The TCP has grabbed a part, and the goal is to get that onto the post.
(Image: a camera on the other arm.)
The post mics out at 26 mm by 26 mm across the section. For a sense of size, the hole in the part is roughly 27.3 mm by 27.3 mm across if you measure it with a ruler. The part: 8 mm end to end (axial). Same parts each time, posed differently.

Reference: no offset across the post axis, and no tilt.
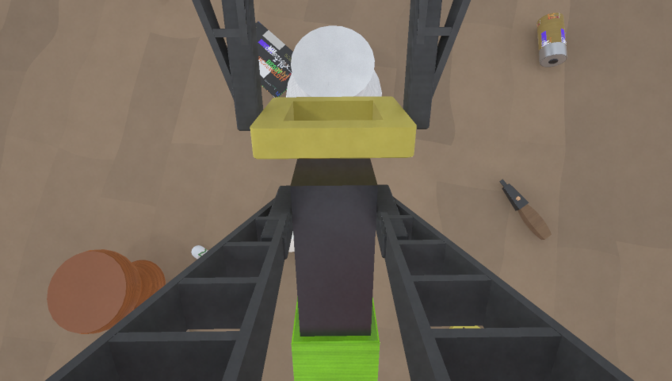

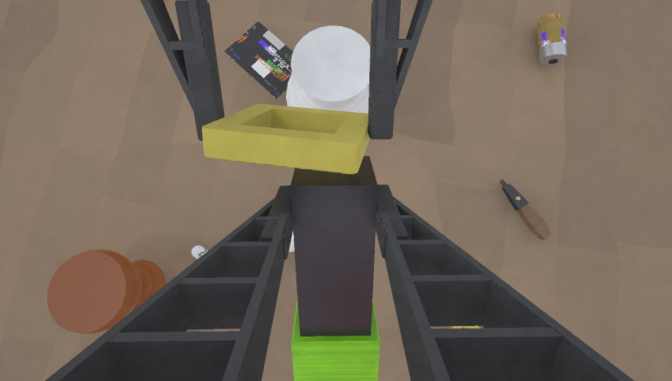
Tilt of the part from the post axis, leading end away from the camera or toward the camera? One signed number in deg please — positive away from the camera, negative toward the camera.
-2
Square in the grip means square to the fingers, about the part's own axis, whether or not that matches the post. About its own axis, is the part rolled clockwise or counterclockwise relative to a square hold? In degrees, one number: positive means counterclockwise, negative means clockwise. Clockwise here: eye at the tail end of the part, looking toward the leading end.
-10
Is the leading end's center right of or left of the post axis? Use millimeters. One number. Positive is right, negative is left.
-11.2
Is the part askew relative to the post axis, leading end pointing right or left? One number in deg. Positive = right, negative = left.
-4
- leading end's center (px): [298, 145]

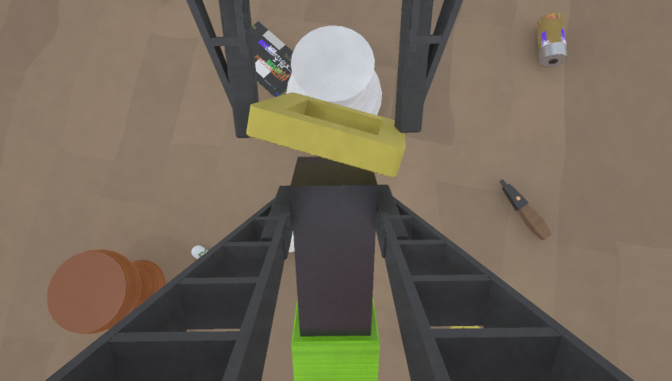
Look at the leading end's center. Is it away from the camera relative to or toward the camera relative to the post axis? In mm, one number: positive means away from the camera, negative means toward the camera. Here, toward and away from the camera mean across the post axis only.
+2.0
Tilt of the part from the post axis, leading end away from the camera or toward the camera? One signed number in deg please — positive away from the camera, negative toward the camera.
-3
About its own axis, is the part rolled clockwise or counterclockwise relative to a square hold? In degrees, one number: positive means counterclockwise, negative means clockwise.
-15
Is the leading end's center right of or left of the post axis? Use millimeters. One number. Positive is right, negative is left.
-0.3
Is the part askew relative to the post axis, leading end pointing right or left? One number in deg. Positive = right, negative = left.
-14
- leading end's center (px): [332, 140]

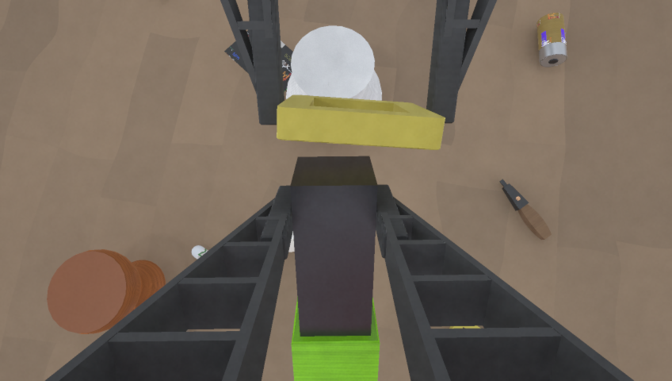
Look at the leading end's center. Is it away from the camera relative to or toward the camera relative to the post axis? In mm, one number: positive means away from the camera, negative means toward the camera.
-0.6
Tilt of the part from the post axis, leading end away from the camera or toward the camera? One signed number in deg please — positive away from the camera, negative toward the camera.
-6
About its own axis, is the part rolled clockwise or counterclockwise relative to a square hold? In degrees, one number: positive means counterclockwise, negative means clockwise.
0
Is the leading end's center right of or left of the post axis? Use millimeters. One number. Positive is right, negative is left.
+6.6
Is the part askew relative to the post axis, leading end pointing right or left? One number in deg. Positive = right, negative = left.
-4
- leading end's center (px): [354, 131]

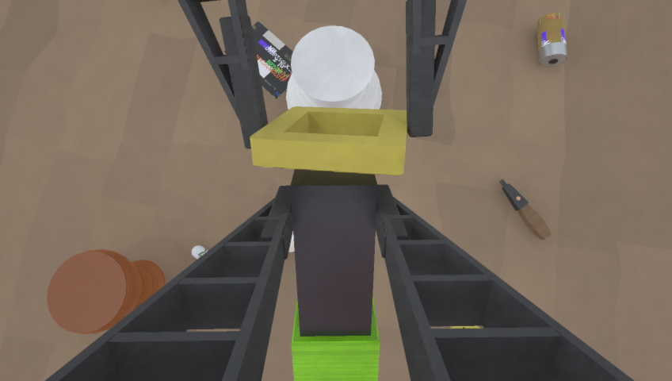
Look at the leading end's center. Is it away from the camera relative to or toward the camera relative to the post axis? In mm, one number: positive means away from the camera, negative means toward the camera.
+2.3
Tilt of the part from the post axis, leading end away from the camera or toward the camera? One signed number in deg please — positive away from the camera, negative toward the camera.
0
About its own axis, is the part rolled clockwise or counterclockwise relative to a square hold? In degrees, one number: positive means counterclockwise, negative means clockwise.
-8
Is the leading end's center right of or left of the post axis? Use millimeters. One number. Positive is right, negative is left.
+1.6
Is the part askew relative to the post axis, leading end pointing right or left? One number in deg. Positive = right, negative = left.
0
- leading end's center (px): [338, 147]

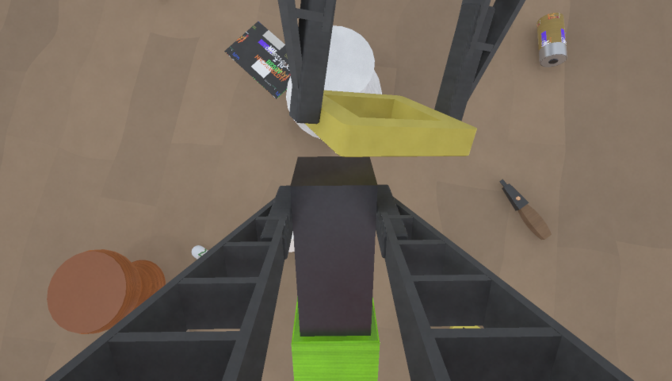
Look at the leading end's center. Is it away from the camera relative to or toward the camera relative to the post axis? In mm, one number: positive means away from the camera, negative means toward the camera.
+2.5
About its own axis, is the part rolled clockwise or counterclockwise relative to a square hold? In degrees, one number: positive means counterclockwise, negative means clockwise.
0
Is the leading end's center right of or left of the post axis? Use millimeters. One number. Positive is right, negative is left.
+13.1
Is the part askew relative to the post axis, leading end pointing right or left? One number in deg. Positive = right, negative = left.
-8
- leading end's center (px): [374, 132]

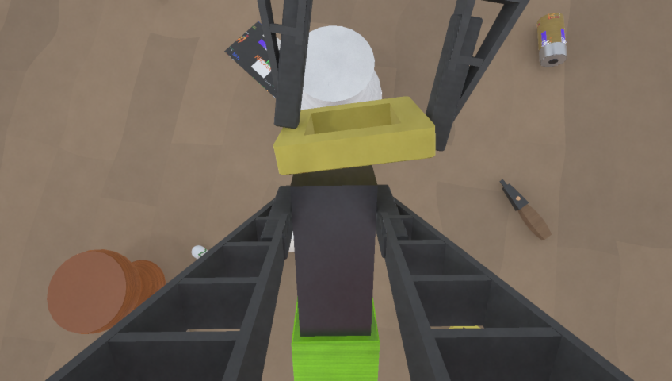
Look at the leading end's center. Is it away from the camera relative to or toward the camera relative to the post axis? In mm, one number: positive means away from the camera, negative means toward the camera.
+1.2
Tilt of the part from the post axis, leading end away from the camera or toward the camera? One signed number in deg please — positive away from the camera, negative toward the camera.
0
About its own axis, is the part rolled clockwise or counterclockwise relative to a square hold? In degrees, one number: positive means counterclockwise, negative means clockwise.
0
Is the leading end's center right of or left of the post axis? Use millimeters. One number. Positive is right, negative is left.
+6.5
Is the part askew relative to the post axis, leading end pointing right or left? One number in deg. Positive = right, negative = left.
+7
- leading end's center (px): [353, 142]

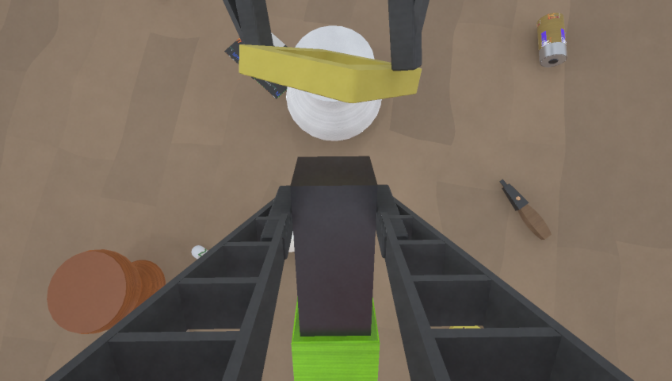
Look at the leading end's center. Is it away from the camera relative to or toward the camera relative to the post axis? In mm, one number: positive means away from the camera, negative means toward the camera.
+10.8
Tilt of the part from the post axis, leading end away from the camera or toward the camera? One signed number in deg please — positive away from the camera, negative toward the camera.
0
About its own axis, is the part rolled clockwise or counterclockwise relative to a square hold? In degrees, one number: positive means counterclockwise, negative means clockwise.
-7
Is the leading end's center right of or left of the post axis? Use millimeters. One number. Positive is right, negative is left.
-0.3
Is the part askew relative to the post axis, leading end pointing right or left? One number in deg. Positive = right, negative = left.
-8
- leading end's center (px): [331, 83]
